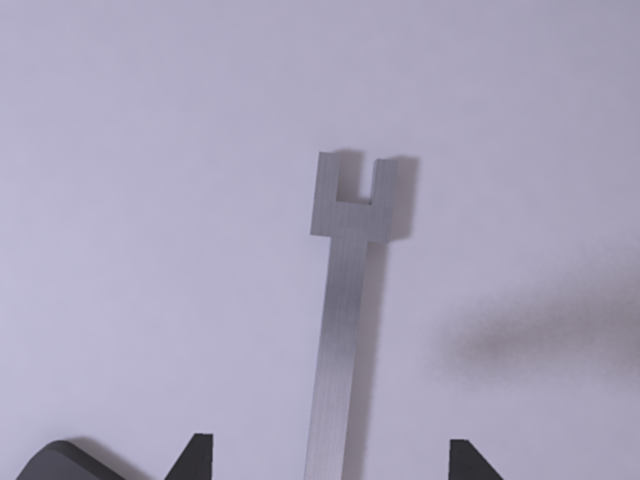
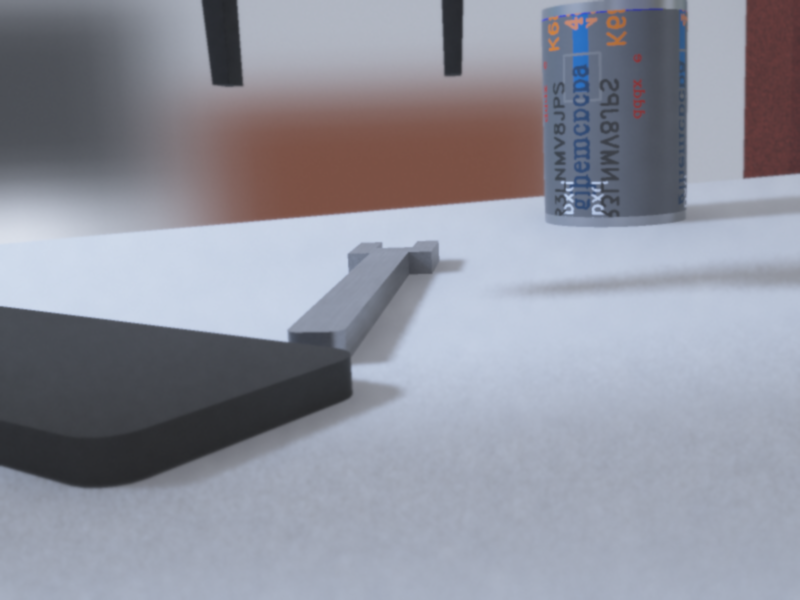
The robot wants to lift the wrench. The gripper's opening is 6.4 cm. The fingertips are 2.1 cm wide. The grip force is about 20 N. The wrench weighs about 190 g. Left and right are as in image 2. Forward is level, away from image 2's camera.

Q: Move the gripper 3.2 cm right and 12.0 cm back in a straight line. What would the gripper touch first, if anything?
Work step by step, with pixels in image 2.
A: Path of the gripper's tip: (339, 80) to (471, 49)
Height above the table: 7.1 cm to 7.1 cm
Nothing is in the way.
Answer: Nothing
